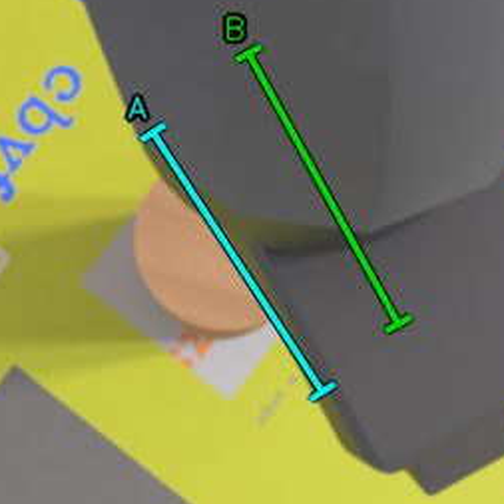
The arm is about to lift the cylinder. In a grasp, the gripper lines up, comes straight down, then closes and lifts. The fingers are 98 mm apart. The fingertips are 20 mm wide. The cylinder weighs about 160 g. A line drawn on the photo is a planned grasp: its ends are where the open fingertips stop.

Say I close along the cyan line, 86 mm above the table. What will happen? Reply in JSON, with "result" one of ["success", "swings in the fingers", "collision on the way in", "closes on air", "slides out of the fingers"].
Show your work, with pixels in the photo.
Open fingertips: (152, 132) and (322, 391)
Way in: clear.
The fingers overlap it by 32 mm from their tips.
Width at the pads: 54 mm
Once gripped, the pads press on it head-on.
Weight: about 160 g
Center of mass: (224, 255), 1 mm horizontally from the middle of where it's gripped
The pads can hold that.
Answer: {"result": "success"}
